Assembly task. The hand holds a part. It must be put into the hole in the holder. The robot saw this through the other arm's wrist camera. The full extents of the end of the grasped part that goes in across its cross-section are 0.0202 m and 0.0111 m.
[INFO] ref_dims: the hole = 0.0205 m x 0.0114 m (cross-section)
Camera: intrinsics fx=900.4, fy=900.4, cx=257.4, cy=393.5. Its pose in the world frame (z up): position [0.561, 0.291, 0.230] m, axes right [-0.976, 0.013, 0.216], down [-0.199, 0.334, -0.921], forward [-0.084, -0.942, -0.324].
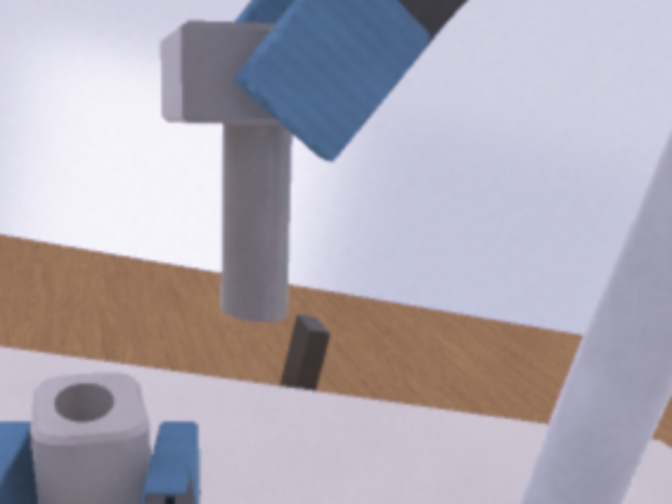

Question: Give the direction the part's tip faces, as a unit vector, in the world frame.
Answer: [-0.20, 0.05, -0.98]
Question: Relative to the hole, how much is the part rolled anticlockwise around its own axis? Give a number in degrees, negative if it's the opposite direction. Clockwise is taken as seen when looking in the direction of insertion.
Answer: 0
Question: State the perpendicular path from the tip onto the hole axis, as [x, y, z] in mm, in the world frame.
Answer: [31.8, -10.4, -6.8]
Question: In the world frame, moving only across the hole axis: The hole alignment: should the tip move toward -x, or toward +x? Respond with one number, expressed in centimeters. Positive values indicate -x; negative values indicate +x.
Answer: -3.2
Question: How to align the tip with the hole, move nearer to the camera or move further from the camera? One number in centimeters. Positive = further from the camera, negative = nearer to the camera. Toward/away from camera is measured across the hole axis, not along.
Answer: 1.4
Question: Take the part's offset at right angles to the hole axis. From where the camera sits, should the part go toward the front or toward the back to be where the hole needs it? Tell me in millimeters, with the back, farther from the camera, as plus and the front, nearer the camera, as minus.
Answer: +14 mm
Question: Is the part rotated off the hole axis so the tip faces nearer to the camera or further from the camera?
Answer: Nearer
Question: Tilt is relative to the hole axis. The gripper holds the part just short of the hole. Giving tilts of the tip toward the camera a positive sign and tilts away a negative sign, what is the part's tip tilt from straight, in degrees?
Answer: +4°
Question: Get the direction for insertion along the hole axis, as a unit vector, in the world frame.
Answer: [-0.22, -0.03, -0.97]
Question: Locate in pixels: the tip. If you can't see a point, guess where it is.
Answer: [253, 309]
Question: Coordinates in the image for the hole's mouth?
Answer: [84, 401]
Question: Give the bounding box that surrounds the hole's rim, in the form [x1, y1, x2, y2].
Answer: [54, 382, 114, 422]
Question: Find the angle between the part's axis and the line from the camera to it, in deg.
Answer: 78
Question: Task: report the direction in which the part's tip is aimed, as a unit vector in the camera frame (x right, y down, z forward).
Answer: [-0.02, 0.96, 0.29]
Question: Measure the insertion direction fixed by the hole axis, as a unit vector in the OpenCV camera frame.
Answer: [0.00, 0.93, 0.37]
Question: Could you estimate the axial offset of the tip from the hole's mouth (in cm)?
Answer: 2.1
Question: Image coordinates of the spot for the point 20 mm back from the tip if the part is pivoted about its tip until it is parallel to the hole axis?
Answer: [252, 192]
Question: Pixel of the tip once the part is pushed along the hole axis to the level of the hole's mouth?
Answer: [254, 421]
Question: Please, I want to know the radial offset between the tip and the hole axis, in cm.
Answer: 3.4
